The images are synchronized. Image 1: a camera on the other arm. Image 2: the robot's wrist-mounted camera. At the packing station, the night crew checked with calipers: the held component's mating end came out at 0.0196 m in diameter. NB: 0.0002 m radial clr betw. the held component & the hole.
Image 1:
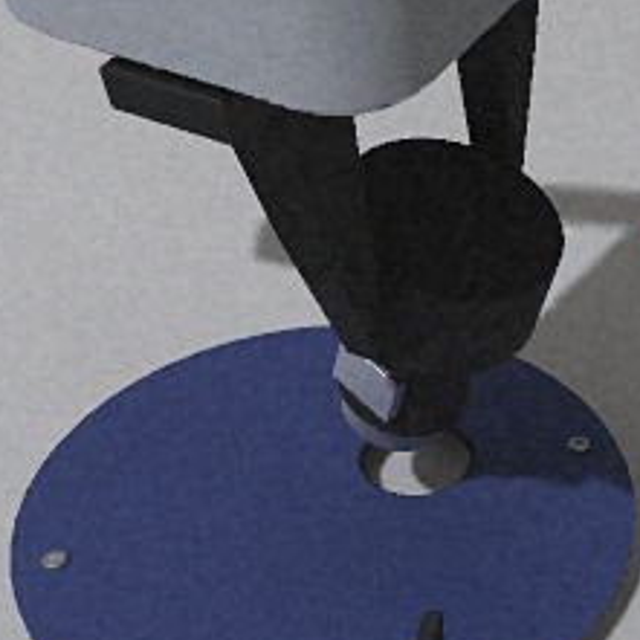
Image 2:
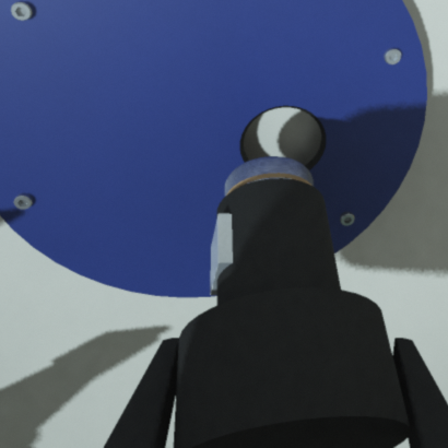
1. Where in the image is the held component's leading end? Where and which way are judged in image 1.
(395, 410)
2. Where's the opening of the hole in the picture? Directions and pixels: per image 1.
(416, 456)
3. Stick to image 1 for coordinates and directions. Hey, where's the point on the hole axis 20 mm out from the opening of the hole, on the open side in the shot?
(410, 371)
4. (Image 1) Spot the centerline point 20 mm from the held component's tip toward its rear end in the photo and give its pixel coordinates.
(417, 335)
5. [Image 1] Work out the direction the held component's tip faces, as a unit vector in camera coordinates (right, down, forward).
[-0.29, 0.58, 0.76]
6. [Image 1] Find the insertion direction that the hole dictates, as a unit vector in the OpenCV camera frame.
[-0.03, 0.74, 0.68]
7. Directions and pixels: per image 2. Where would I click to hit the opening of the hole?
(283, 144)
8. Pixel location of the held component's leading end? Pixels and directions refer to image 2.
(268, 182)
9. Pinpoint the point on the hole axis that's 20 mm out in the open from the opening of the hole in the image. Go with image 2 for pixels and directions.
(295, 196)
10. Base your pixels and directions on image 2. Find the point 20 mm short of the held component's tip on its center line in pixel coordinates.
(277, 271)
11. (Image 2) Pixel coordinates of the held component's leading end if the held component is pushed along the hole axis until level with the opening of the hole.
(262, 145)
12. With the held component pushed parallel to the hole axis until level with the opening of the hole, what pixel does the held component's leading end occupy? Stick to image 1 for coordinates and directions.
(400, 471)
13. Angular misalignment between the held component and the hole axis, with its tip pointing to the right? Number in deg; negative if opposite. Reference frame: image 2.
4
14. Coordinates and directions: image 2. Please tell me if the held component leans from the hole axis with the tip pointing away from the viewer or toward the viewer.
toward
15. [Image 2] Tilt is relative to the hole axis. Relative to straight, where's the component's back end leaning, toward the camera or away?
It's leaning away from the camera.
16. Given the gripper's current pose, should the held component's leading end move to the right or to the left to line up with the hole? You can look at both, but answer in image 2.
right
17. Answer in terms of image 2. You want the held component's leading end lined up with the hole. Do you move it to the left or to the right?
right
